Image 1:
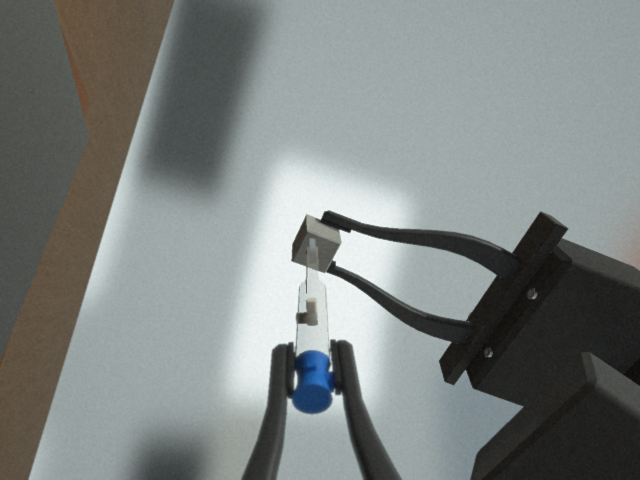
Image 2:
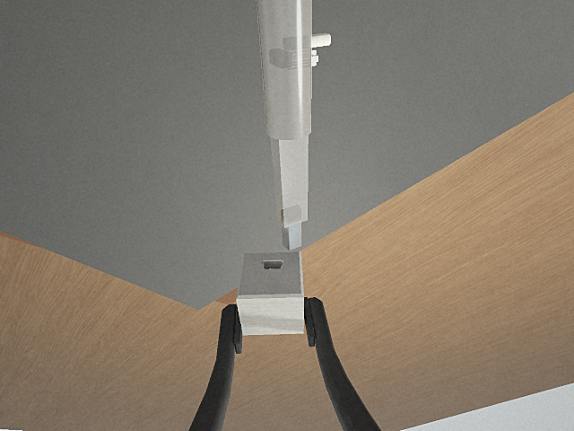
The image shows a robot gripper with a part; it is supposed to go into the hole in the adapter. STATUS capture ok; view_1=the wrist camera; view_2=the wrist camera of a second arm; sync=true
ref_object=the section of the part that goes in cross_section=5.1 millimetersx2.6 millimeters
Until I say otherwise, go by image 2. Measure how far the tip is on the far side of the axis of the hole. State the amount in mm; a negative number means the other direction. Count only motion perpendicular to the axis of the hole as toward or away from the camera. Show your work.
Image 2: tip at [293, 245], hole at [272, 264]
Image 1: tip at [312, 243], hole at [310, 250]
Let g be the gap along the axis, d the offset away from image 2's camera, and s the offset to the right in image 2
s ≈ 5.7 mm
In image 2 it looks 4.5 mm out along the axis: 0.7 g + 0.72 d - 0.03 s = 4.5
In image 1 it looks 0.9 mm across the axis (right is positive): -0.91 d + 0.41 s = 0.9
Solving: g = 5.0 mm, d = 1.6 mm
Final answer: 1.6

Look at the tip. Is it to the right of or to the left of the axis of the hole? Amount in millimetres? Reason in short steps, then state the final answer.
Tip at [293, 245], hole at [272, 264]
Gap along the axis ≈ 5.1 mm
Pushed straight in, it lands at [293, 259]
Its miss has a component of 21.2 px to the right
Scale that way ≈ 3.72 px/mm
Offset = 21.2 / 3.72 = 5.7 mm
Final answer: Right, 5.7 mm

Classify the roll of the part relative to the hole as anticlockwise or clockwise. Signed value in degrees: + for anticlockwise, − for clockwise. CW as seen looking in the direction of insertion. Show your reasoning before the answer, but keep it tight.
Across its tip, its midline runs from [284, 248] to [301, 242]
Matched to the hole, that would run from [283, 245] to [302, 244]
So it's rolled about 26° anticlockwise
Final answer: 26

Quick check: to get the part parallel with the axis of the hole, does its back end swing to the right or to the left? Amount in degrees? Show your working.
Tip at [293, 245]
50 mm back along its center line: [285, 25]
If it were straight, that would be at [289, 26]
The difference has a component of 4.0 px to the left
At about 5.87 px/mm, that's 4.0 / 5.87 = 0.7 mm
Its back end leans asin(0.7 / 50) = 1° that way, so its tip points to the right
Final answer: Right, 1 deg

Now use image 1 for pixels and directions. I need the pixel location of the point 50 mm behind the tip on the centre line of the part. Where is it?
[312, 330]

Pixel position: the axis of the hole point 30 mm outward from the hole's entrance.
[312, 293]

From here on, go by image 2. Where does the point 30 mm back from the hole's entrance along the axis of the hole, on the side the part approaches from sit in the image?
[265, 164]

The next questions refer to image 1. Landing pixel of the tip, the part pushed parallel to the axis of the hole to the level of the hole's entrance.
[312, 237]

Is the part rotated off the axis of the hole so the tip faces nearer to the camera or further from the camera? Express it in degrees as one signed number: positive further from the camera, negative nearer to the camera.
0
